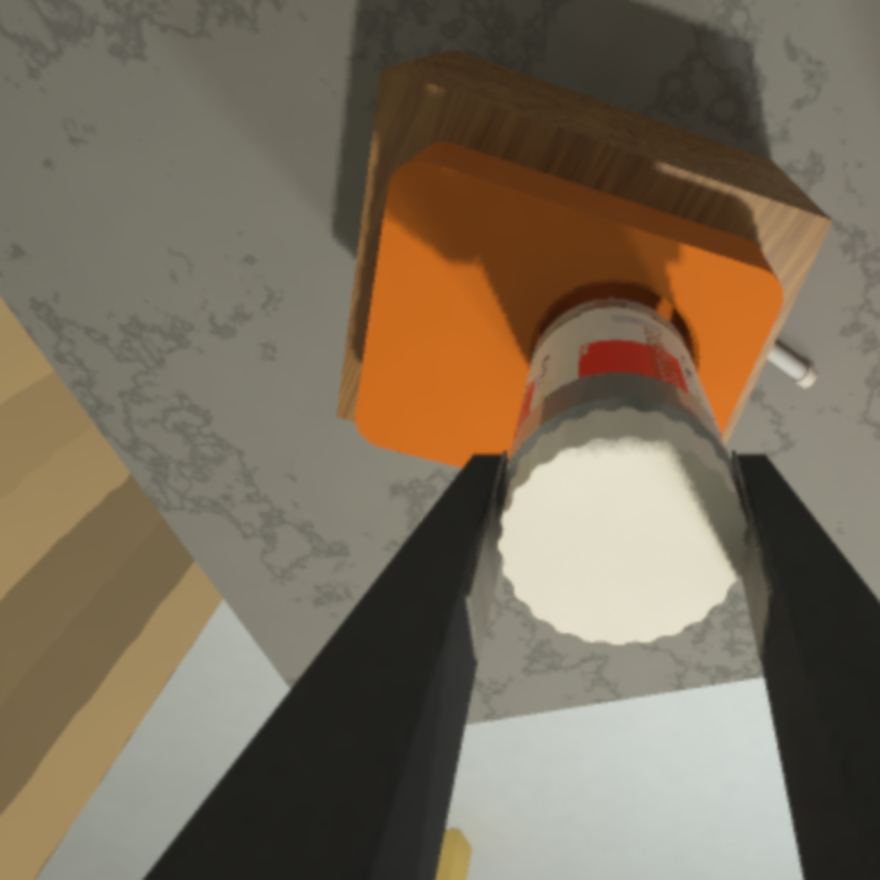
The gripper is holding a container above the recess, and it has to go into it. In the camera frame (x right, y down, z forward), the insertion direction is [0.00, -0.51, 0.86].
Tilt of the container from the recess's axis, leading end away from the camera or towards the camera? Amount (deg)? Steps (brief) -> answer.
Leading end at [611, 375]
50 mm back along its center line: [616, 452]
If it were straight, that would be at [608, 473]
The difference has a component of 20.0 px towards the camera
At about 3.58 px/mm, that's 20.0 / 3.58 = 5.6 mm
Its rear end leans asin(5.6 / 50) = 6° that way, so its leading end points away from the camera
=> 6° away
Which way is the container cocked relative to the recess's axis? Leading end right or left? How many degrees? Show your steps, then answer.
Leading end at [611, 375]
50 mm back along its center line: [616, 452]
If it were straight, that would be at [608, 473]
The difference has a component of 7.5 px right
At about 4.33 px/mm, that's 7.5 / 4.33 = 1.7 mm
Its rear end leans asin(1.7 / 50) = 2° that way, so its leading end points left
=> 2° left
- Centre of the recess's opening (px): [614, 361]
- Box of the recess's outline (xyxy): [535, 284, 694, 429]
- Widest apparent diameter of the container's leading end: 146 px
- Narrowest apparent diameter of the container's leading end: 136 px
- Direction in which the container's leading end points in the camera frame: [-0.04, -0.41, 0.91]
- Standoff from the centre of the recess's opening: 7.3 mm
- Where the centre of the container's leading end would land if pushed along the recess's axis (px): [611, 364]
